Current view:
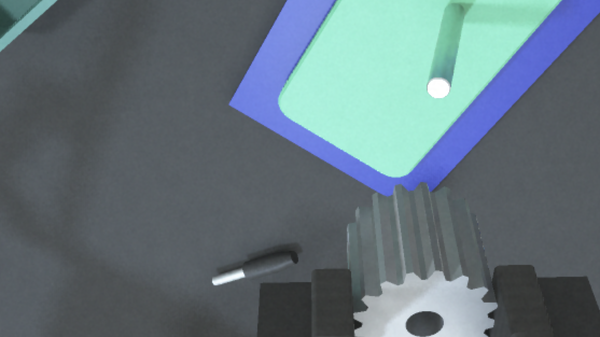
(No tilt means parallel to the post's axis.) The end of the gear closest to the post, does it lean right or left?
It leans left.
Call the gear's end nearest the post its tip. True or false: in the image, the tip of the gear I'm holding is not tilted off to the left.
False
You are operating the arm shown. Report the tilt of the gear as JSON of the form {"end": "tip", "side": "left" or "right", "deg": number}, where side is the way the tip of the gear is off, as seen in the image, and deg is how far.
{"end": "tip", "side": "left", "deg": 13}
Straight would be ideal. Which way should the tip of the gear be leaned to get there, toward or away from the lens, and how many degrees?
Toward the lens, 3°
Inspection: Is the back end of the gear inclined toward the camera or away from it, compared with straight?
The back end is inclined 3° toward the camera.
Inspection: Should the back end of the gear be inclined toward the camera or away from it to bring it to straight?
The back end should be inclined 3° away from the camera.
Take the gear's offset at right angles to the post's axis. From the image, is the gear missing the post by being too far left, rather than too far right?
No
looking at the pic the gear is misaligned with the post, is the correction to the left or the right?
to the left
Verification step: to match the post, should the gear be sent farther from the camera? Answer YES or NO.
YES
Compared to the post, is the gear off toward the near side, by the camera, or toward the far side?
Toward the near side, 7.9 mm.
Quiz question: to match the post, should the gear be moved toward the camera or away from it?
Away from it
